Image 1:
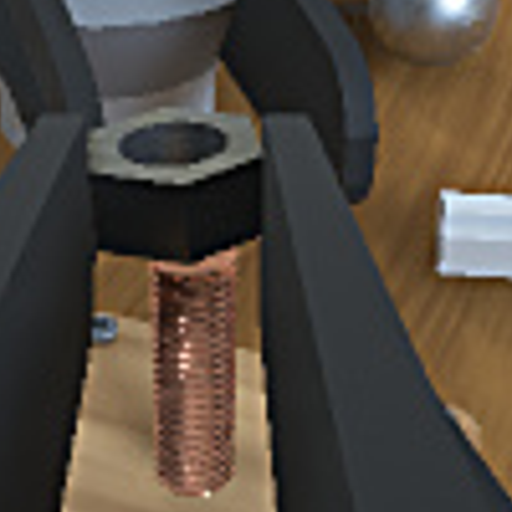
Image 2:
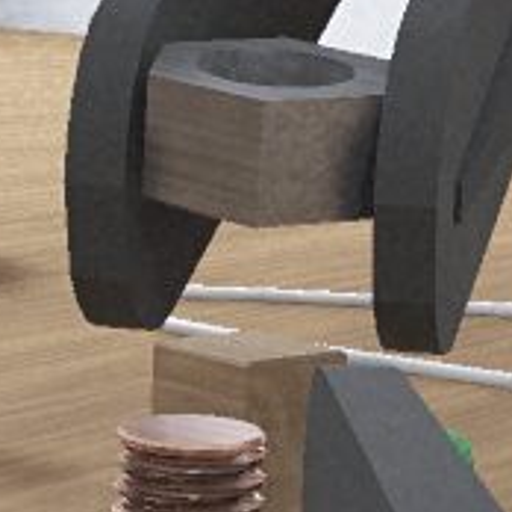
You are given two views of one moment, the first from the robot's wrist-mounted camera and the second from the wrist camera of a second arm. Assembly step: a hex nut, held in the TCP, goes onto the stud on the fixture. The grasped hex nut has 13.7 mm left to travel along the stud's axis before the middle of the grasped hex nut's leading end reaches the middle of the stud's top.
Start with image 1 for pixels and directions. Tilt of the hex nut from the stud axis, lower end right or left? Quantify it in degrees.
right, 3 deg
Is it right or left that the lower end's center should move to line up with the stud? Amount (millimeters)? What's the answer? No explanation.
right, 1.5 mm
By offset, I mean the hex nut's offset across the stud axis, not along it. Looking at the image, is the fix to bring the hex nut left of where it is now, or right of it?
The fix is to bring it right.
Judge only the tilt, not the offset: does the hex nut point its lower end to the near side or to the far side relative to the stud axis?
near side
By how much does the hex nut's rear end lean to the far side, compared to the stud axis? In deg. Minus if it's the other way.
9
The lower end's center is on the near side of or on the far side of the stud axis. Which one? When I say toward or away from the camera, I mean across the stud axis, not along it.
near side
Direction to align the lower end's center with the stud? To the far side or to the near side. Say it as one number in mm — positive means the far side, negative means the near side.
14.2
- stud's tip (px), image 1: (193, 250)
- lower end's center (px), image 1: (178, 223)
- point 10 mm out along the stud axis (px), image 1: (192, 174)
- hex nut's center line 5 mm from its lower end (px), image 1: (175, 176)
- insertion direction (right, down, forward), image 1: [0.00, 0.82, 0.57]
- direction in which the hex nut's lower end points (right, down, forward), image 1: [0.05, 0.90, 0.44]
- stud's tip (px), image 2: (191, 429)
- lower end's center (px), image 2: (266, 191)
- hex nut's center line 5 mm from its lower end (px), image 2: (271, 119)
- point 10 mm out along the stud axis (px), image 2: (198, 274)
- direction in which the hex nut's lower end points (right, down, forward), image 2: [-0.05, 0.92, 0.40]
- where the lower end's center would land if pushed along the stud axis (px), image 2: (255, 390)
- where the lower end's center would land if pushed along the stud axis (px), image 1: (179, 332)
